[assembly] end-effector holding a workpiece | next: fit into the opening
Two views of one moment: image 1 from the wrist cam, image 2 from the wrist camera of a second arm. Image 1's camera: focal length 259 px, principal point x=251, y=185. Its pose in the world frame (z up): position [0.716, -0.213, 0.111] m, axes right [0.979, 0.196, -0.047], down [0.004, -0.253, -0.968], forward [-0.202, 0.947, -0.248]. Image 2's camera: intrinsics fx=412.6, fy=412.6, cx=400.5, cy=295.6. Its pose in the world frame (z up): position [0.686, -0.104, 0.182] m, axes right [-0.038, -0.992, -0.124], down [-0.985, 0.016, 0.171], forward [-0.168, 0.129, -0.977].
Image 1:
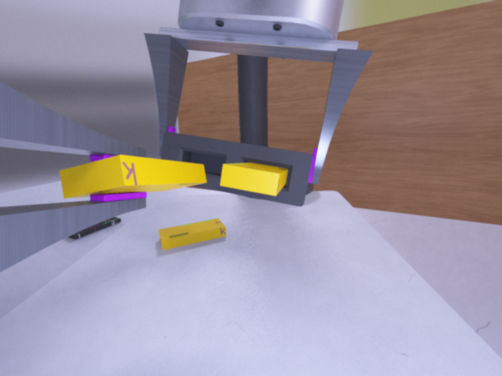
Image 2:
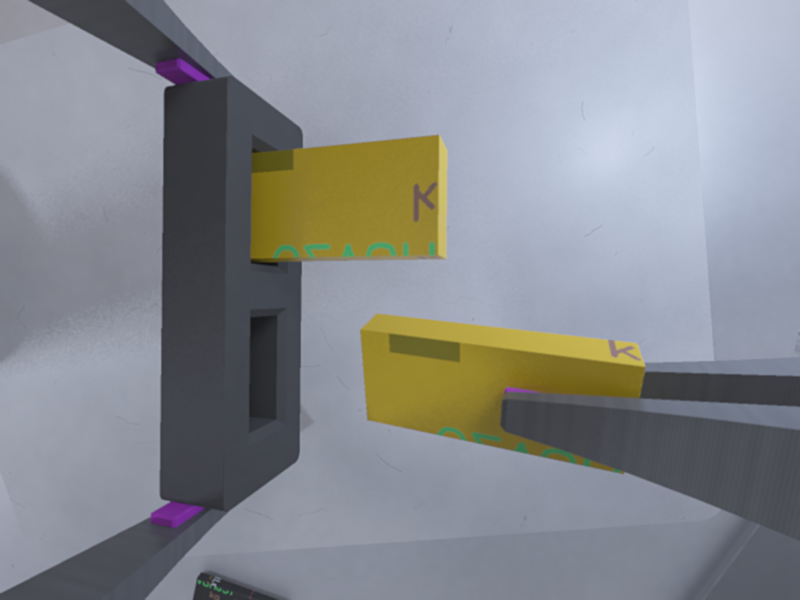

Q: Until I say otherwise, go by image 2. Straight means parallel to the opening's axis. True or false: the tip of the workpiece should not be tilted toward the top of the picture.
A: True
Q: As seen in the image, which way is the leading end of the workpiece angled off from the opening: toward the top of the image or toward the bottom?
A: top
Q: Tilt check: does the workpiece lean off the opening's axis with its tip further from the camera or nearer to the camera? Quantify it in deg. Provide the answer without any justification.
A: further, 2°
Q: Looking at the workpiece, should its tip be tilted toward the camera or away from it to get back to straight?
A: toward
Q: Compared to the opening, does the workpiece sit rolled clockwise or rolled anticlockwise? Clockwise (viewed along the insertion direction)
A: anticlockwise
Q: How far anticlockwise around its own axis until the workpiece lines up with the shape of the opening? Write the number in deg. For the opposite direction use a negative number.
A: -21
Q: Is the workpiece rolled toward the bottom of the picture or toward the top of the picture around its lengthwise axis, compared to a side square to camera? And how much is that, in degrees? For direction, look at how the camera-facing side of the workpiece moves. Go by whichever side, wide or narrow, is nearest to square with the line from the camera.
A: down, 33°
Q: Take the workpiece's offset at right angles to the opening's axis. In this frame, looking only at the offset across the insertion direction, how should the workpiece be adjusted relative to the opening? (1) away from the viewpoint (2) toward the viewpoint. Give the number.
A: 2
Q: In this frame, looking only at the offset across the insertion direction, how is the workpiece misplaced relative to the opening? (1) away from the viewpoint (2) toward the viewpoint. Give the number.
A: 1
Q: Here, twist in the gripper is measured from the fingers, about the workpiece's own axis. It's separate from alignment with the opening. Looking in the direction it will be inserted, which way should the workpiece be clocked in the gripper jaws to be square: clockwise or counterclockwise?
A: Clockwise
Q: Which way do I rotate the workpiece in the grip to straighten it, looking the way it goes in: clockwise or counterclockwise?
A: clockwise
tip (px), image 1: x=184, y=178
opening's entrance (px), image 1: x=201, y=163
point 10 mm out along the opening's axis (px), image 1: x=194, y=163
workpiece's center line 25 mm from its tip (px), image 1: x=156, y=177
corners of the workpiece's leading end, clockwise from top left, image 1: x=162, y=173, x=203, y=164, x=206, y=182, x=165, y=190
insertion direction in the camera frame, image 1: [0.20, -0.10, 0.97]
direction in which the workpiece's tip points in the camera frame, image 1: [0.27, -0.03, 0.96]
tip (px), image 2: x=371, y=366
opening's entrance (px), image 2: x=269, y=371
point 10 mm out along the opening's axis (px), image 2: x=303, y=374
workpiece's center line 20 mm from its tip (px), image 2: x=445, y=378
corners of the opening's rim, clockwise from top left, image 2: x=255, y=317, x=283, y=315, x=282, y=420, x=253, y=435
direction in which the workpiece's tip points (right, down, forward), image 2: [-0.94, -0.09, 0.33]
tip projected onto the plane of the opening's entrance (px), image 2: x=285, y=361
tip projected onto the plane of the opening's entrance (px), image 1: x=201, y=175
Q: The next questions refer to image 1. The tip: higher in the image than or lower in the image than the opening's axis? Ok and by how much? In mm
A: lower, 7.9 mm
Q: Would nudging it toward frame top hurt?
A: No
